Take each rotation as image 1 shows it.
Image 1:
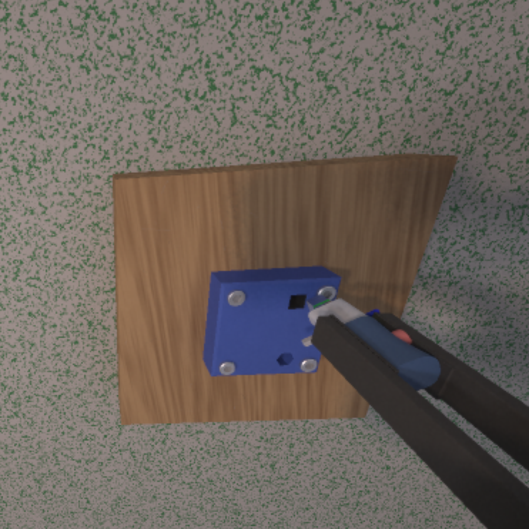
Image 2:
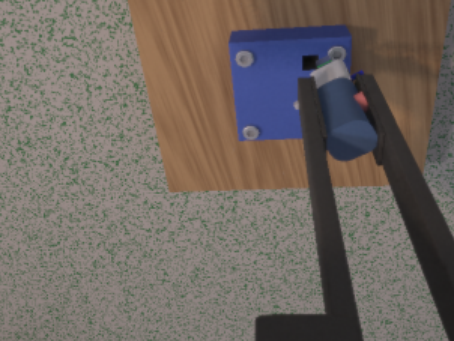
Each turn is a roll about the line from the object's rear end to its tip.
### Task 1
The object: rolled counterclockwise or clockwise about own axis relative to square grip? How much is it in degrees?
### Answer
counterclockwise, 27 degrees
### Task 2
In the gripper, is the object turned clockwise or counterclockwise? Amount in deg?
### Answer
counterclockwise, 27 degrees
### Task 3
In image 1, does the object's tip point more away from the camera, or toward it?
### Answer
away
